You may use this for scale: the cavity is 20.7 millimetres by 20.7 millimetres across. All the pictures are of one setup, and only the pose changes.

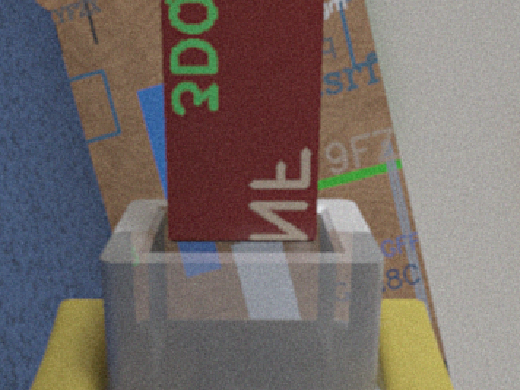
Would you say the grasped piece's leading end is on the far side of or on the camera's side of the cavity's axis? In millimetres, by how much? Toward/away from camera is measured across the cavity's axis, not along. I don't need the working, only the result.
0 mm
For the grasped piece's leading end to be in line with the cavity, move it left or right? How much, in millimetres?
0 mm
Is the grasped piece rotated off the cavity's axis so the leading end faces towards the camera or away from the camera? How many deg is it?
0 degrees
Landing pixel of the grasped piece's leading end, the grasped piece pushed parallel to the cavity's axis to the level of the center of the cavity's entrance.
(242, 226)

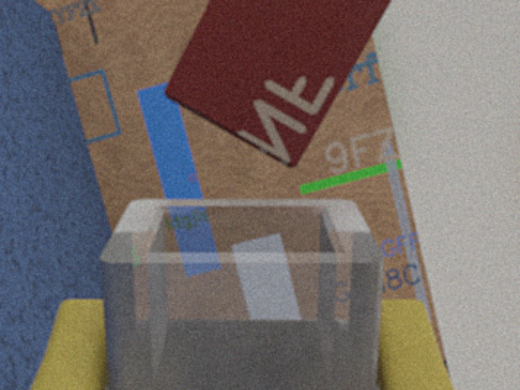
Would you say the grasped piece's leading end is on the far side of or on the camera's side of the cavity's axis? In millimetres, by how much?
3 mm to the far side
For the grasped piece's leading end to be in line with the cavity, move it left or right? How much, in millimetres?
2 mm right
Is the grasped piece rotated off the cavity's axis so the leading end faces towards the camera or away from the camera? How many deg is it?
2 degrees towards
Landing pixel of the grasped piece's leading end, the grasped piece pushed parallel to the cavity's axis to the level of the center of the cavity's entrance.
(229, 221)

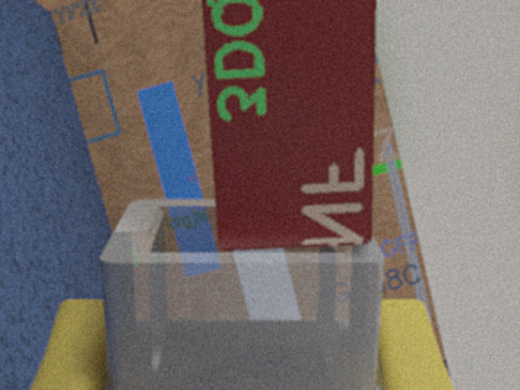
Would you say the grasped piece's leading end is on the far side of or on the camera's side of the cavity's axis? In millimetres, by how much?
3 mm to the camera's side
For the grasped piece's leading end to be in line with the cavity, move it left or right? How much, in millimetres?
6 mm left
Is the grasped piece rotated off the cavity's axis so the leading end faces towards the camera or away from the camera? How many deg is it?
4 degrees away
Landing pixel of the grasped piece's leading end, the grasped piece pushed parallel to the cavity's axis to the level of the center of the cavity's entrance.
(290, 234)

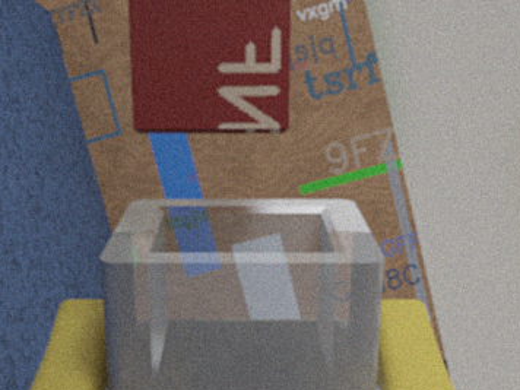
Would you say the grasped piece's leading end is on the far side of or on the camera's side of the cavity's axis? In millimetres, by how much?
0 mm
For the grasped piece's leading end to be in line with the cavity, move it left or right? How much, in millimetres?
3 mm right
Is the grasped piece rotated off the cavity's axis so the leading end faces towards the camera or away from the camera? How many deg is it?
5 degrees towards
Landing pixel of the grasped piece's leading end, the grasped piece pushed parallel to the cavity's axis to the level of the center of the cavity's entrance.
(214, 227)

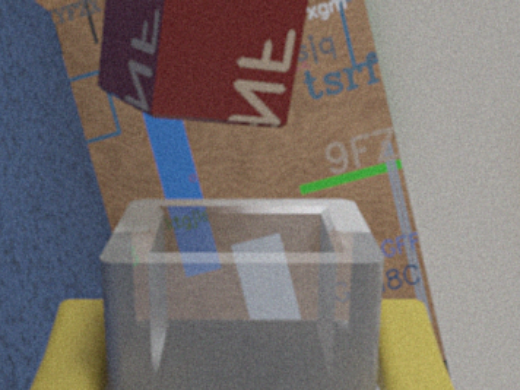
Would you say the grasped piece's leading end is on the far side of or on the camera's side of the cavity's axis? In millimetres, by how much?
1 mm to the far side
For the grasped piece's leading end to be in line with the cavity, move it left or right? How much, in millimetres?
6 mm right
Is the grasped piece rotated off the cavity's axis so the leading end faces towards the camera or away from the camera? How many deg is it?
1 degree away
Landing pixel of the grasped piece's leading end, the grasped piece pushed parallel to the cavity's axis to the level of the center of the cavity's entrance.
(191, 225)

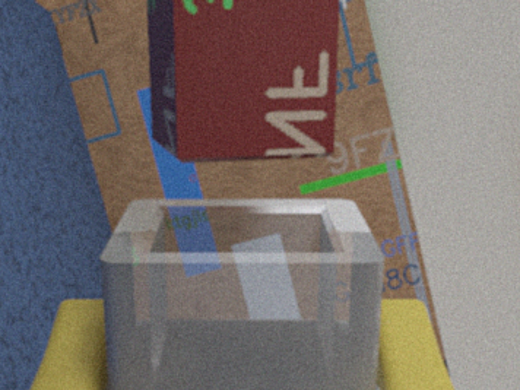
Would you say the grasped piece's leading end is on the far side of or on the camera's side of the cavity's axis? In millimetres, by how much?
5 mm to the camera's side
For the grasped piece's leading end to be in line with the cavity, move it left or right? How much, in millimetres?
1 mm right
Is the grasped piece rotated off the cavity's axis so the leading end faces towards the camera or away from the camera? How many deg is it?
1 degree towards
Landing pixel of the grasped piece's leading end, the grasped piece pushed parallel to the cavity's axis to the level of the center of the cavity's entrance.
(237, 237)

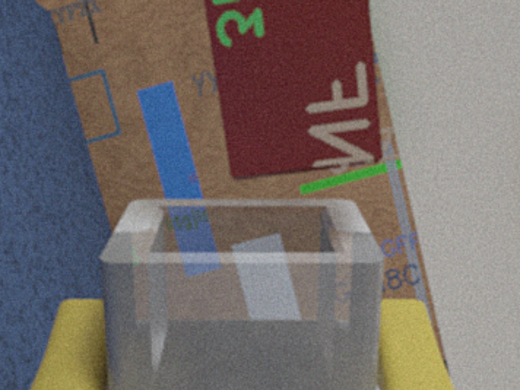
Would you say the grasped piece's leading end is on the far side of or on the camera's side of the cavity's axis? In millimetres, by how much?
0 mm
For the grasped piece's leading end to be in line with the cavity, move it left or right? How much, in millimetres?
8 mm left
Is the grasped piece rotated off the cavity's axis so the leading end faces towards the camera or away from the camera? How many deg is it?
0 degrees
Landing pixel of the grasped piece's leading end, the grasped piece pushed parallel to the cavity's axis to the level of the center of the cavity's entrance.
(308, 226)

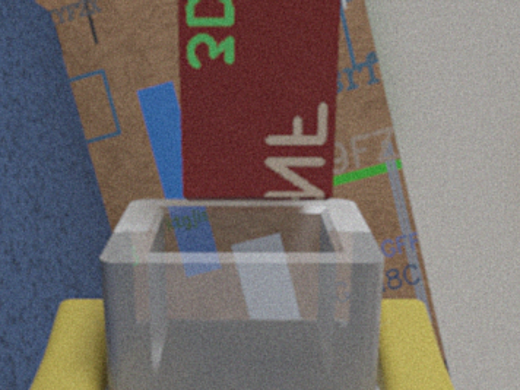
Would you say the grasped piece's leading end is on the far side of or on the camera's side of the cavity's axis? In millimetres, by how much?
1 mm to the far side
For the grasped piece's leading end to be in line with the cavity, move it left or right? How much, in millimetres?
2 mm left
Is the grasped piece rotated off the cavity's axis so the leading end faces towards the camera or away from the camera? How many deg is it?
0 degrees
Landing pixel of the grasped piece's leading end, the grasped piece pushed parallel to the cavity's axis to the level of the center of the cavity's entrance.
(256, 225)
